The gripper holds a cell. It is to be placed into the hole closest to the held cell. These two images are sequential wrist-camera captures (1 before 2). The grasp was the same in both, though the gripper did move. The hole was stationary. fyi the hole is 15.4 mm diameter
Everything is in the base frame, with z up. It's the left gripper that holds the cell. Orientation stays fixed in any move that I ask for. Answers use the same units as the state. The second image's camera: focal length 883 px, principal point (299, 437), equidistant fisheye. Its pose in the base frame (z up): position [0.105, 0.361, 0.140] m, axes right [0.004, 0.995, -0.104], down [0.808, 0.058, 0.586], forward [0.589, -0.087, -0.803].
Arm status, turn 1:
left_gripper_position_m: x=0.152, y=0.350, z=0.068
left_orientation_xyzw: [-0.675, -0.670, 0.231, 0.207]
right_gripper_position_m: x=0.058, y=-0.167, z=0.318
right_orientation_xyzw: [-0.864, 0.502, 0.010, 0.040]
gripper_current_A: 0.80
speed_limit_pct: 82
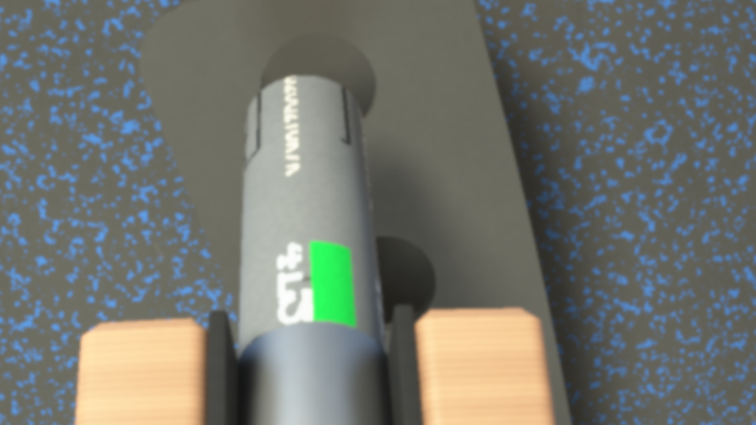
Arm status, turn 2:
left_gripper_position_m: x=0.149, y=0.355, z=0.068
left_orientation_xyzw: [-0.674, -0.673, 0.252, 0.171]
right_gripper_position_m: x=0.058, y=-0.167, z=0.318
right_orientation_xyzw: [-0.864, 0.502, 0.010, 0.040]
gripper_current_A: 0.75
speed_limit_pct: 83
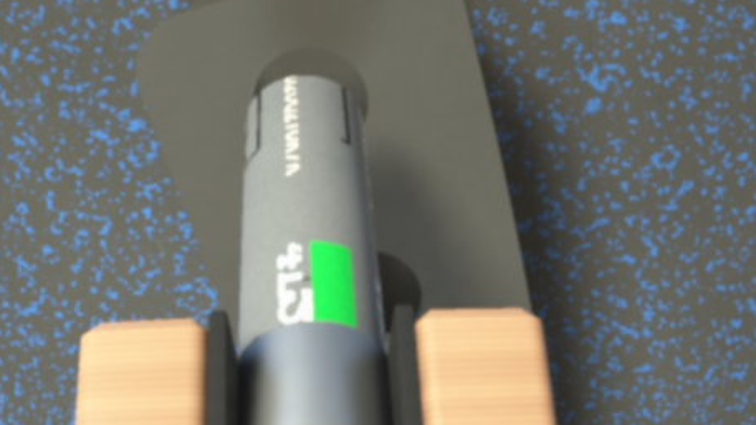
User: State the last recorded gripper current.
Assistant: 0.75 A
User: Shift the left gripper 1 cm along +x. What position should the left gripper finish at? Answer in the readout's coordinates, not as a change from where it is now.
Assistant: x=0.159, y=0.355, z=0.068
